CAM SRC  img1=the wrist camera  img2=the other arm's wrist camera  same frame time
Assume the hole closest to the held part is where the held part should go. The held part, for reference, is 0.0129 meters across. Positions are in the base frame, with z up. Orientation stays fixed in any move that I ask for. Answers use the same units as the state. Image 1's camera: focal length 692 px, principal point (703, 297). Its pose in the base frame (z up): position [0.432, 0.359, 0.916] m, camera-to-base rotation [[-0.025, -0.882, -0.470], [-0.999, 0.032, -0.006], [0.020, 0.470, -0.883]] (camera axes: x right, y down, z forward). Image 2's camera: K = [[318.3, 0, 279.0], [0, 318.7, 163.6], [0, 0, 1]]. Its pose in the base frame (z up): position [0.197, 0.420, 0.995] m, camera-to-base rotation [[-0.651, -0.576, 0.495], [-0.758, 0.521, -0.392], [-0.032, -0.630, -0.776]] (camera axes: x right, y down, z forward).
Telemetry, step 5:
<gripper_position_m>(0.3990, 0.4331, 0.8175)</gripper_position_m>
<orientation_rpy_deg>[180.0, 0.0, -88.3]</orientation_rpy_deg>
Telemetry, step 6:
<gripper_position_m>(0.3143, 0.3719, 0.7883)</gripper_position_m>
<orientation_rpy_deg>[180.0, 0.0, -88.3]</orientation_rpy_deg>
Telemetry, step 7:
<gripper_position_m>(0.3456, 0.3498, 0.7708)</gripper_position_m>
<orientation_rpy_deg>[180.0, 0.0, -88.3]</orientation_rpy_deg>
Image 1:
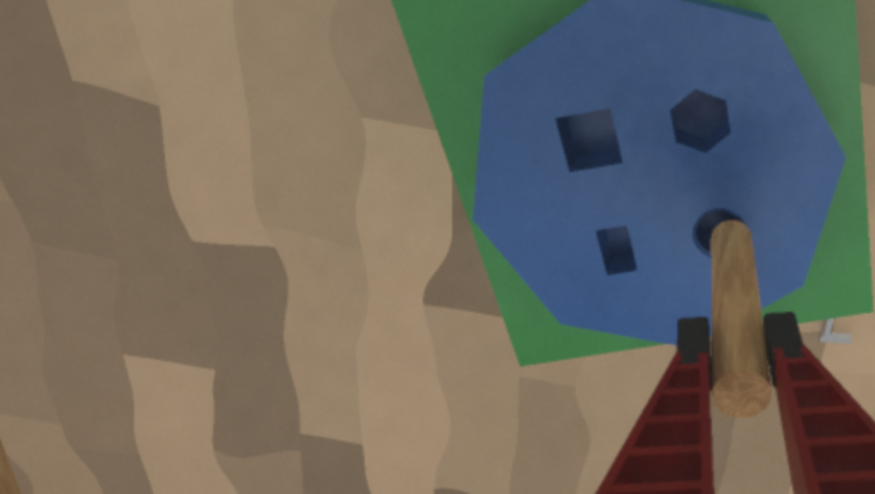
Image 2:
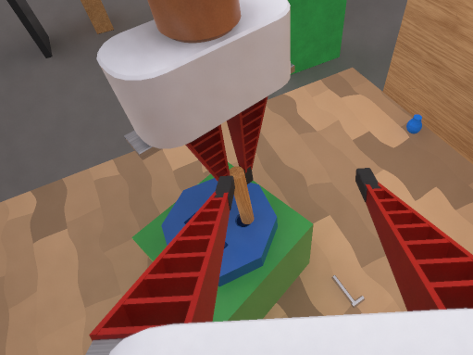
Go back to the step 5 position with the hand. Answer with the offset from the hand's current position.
(0.0534, 0.0833, 0.0467)
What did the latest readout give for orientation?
[180.0, 0.0, -88.3]
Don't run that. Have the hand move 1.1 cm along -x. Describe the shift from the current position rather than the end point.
(-0.0110, 0.0000, 0.0000)
